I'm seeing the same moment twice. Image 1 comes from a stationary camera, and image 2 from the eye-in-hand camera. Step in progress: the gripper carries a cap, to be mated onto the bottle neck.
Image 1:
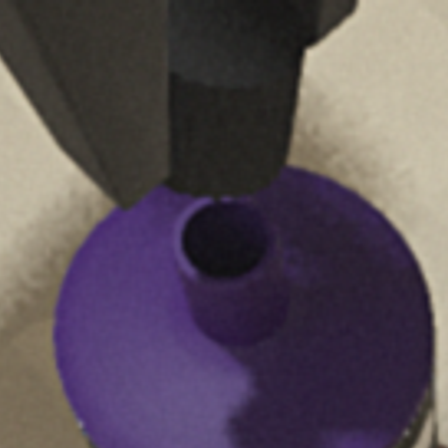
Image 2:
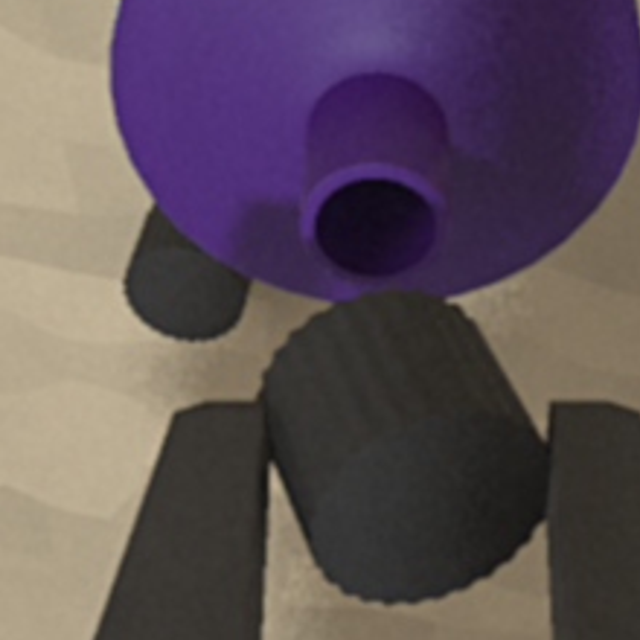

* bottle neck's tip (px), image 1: (224, 239)
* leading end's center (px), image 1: (202, 135)
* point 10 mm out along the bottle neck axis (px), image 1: (213, 190)
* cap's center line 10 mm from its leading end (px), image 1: (210, 59)
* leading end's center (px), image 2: (372, 386)
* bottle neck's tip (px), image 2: (375, 228)
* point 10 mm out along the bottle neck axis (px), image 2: (373, 301)
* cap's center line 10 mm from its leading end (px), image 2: (414, 470)
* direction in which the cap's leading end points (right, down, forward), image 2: [-0.32, -0.64, 0.70]
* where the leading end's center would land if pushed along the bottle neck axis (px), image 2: (375, 230)
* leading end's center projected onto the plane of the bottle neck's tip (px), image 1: (226, 240)
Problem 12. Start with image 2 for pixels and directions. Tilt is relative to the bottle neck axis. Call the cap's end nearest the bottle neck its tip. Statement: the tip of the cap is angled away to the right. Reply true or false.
false
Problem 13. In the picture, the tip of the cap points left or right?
left
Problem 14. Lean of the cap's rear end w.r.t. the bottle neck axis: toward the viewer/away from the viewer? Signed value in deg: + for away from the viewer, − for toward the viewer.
-1
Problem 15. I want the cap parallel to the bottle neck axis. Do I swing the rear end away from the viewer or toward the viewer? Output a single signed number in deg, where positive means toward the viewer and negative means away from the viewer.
-1
